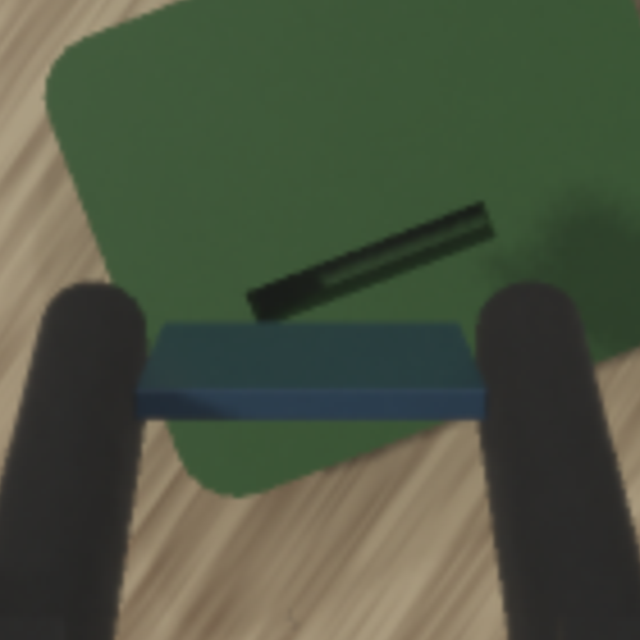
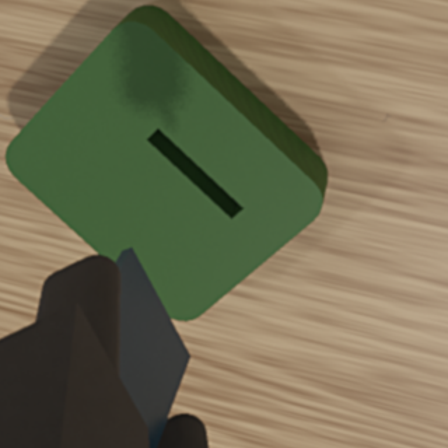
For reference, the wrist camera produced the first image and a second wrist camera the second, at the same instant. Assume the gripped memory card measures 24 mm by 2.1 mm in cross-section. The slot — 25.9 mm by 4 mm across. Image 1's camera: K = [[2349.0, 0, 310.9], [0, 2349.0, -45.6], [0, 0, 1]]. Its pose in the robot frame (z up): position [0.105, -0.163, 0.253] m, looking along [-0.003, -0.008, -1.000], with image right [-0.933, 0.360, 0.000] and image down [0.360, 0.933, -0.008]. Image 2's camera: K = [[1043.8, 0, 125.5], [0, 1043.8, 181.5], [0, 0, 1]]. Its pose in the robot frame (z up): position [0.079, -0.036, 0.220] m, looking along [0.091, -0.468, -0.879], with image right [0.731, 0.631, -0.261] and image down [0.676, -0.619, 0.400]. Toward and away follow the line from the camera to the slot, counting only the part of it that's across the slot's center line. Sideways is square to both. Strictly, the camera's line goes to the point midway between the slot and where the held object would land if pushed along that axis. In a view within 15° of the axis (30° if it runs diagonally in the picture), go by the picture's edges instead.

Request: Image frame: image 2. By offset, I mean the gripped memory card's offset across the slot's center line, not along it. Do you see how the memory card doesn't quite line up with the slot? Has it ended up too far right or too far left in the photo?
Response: It's ended up too far right.
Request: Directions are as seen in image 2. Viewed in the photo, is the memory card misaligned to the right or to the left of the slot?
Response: Right
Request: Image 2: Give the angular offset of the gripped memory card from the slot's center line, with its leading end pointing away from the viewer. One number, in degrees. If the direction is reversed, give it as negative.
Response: 0
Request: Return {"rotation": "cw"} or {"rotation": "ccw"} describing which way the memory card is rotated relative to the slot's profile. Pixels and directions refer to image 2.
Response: {"rotation": "cw"}
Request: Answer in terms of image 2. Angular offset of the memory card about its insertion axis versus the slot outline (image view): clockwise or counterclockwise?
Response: clockwise
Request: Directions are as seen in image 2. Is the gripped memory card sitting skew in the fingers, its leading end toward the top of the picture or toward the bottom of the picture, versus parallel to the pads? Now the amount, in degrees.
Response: 0°
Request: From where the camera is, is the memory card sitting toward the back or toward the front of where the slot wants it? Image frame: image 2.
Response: back
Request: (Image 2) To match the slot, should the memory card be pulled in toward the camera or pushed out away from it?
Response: Pulled in
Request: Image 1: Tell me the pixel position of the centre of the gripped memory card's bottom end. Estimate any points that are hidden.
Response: [311, 333]
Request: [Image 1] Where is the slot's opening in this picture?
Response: [371, 265]
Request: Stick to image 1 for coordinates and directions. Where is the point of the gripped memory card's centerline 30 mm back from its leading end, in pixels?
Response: [311, 400]
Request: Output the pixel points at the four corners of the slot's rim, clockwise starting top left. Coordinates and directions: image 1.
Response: [244, 292], [482, 200], [497, 237], [259, 329]
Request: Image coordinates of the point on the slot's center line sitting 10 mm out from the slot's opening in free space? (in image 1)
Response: [373, 277]
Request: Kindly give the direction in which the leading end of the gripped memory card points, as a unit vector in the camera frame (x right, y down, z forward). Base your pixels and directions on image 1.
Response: [0.00, 0.01, 1.00]
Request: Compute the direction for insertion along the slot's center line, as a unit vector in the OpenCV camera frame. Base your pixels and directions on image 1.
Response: [0.00, 0.01, 1.00]
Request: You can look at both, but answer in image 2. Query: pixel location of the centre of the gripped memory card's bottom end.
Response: [157, 303]
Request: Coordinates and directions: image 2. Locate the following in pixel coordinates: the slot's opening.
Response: [195, 174]
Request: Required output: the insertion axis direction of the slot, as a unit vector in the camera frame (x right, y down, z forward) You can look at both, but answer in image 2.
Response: [0.26, -0.40, 0.88]
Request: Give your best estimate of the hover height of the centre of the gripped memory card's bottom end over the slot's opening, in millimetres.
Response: 46 mm
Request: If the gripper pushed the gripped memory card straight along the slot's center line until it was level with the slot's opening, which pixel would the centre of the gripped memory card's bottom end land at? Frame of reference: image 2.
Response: [206, 197]
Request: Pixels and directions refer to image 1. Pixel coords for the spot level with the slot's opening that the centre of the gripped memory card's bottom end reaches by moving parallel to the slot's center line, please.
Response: [311, 263]
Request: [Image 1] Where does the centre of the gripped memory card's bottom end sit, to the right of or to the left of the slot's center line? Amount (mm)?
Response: Left, 6 mm
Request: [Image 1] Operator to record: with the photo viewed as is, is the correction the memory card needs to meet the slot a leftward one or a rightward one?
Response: Rightward
